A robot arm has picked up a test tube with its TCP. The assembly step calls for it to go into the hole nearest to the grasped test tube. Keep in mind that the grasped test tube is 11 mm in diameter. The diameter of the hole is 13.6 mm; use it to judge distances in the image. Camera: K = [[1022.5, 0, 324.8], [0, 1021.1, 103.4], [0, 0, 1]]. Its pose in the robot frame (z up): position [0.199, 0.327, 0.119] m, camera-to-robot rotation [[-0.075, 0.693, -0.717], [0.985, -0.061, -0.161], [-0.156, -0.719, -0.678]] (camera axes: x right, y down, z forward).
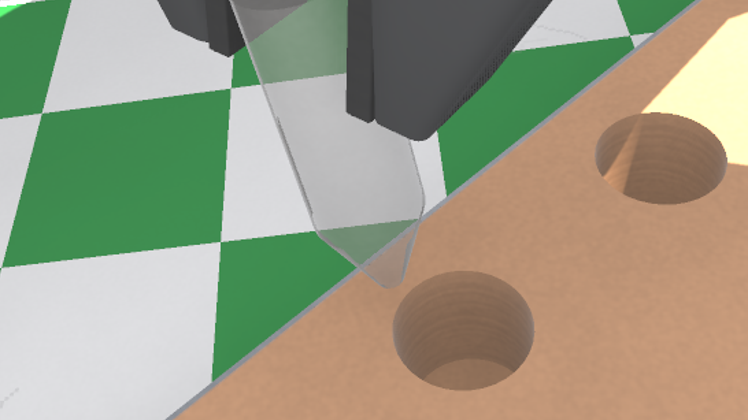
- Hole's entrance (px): x=462, y=327
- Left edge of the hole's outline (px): x=392, y=337
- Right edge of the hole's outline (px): x=533, y=318
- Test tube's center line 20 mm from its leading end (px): x=342, y=126
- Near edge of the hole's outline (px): x=473, y=389
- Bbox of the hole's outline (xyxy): [392, 270, 534, 390]
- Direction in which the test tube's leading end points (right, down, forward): [0.25, 0.77, 0.58]
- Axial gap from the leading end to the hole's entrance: 1.7 mm
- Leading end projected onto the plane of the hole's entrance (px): x=392, y=288
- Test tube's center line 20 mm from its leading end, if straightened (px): x=365, y=139
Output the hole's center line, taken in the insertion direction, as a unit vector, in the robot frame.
[0.00, 0.00, -1.00]
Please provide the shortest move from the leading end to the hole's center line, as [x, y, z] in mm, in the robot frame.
[4.9, 6.9, 0.0]
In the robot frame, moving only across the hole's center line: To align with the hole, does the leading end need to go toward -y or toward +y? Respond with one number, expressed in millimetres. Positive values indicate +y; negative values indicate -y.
6.9
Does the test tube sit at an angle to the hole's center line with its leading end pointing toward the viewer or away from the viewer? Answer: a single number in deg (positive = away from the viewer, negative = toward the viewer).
-6.4
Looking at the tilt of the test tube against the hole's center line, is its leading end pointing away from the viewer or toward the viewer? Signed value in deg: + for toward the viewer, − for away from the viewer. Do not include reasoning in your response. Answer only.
6.4
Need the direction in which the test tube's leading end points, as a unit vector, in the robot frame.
[0.10, 0.11, -0.99]
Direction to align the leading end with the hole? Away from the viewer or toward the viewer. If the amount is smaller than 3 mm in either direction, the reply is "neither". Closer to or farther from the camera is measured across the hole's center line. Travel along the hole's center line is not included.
Toward
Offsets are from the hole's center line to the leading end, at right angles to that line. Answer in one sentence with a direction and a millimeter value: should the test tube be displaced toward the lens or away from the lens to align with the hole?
It should be displaced 5.8 mm toward the lens.
